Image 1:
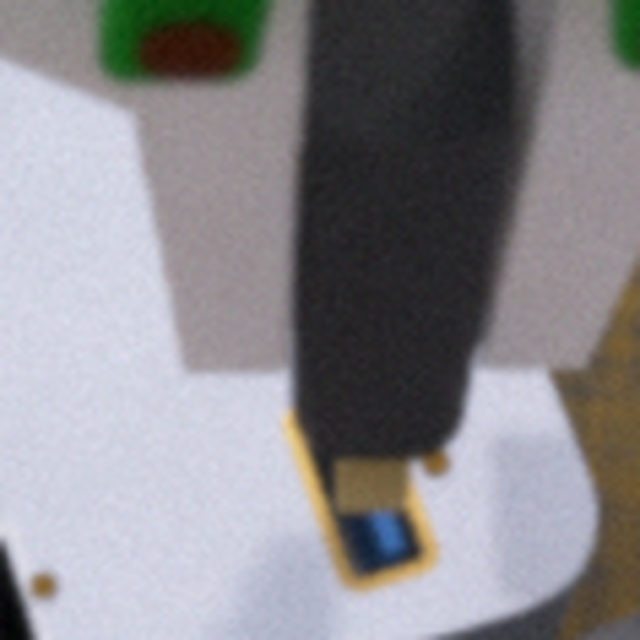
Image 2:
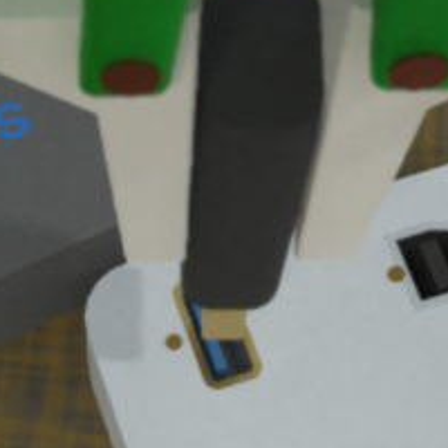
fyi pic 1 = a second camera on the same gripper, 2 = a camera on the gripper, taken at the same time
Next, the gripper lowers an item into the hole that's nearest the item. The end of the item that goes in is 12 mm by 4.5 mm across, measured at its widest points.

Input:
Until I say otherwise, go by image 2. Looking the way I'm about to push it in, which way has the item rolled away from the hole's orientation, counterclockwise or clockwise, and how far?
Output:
Clockwise, 18.0°.

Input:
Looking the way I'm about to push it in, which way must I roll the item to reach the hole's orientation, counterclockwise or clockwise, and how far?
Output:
Counterclockwise, 18.0°.
